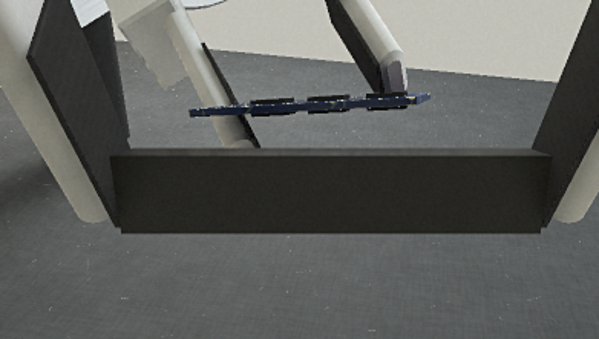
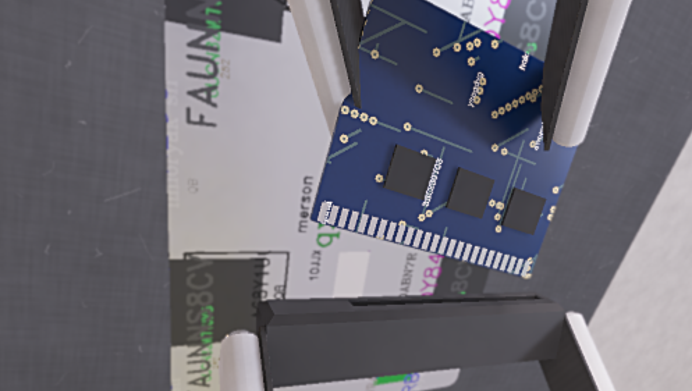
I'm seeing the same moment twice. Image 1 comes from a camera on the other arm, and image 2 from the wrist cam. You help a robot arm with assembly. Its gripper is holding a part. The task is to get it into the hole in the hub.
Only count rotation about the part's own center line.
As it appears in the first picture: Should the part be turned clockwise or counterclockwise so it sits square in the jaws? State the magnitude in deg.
26 deg counterclockwise
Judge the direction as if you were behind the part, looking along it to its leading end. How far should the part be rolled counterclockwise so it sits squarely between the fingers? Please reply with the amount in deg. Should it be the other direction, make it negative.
-26
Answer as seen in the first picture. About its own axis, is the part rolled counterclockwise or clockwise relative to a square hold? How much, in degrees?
26 deg clockwise
